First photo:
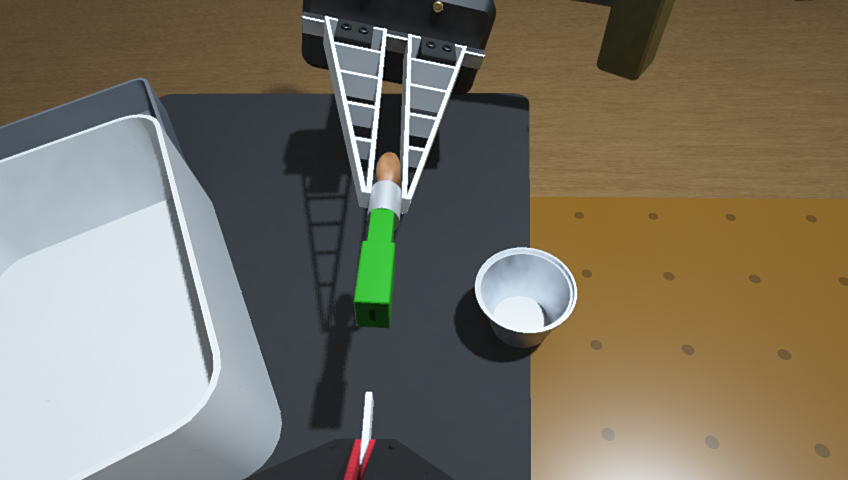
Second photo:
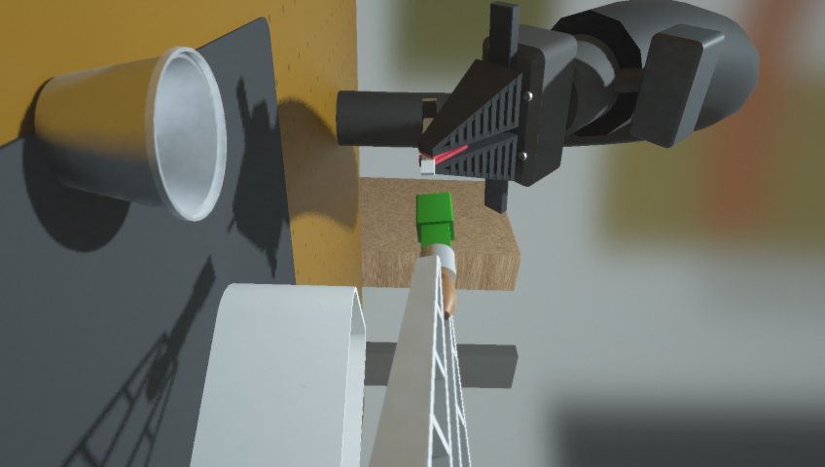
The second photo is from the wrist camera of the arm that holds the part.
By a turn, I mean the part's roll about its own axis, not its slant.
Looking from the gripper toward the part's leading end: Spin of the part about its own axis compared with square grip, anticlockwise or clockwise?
clockwise
